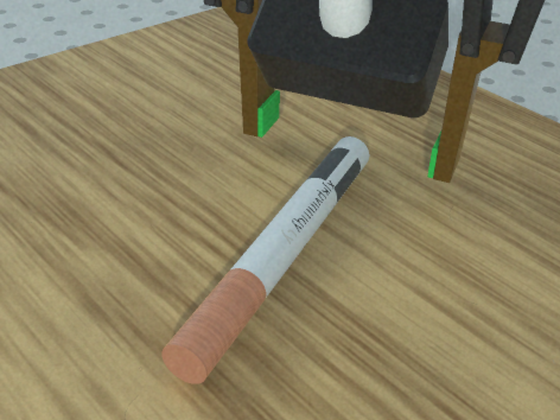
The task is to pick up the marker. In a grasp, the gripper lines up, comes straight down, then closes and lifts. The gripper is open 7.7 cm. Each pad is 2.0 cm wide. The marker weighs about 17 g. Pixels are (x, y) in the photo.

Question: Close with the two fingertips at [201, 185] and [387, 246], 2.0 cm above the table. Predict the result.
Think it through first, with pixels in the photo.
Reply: Way in: clear.
Between the pads: nothing. They close 0.4 cm short of it.
Answer: The fingers miss it, and close on air.
